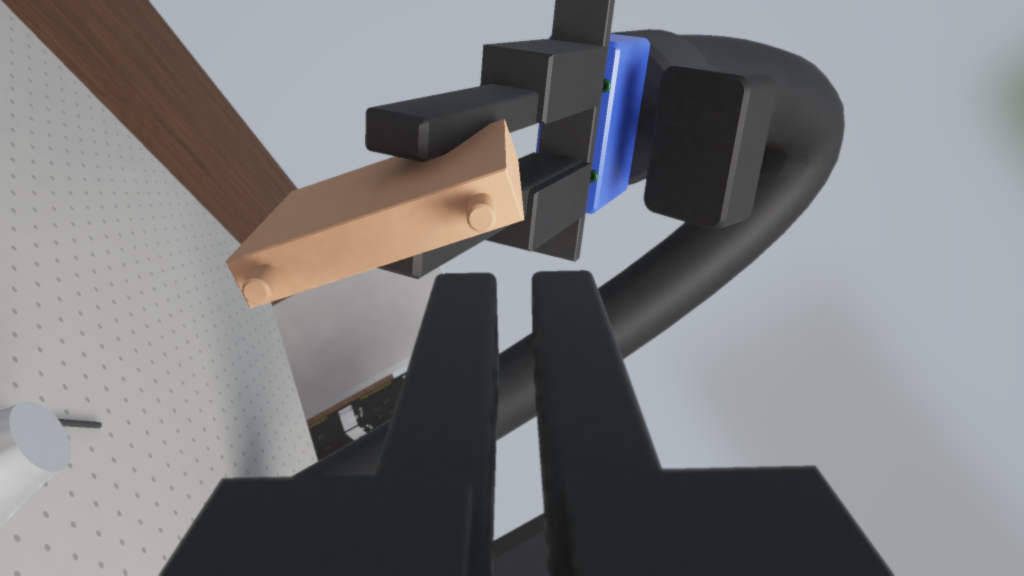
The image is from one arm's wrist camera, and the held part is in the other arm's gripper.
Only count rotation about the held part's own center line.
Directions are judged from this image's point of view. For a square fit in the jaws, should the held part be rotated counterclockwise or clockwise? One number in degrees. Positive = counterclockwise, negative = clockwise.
-24
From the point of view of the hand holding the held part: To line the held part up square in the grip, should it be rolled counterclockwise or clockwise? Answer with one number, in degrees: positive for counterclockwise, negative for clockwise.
+24
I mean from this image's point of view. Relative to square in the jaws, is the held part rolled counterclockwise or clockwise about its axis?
Counterclockwise
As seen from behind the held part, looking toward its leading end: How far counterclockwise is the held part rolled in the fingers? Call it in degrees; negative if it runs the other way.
-24
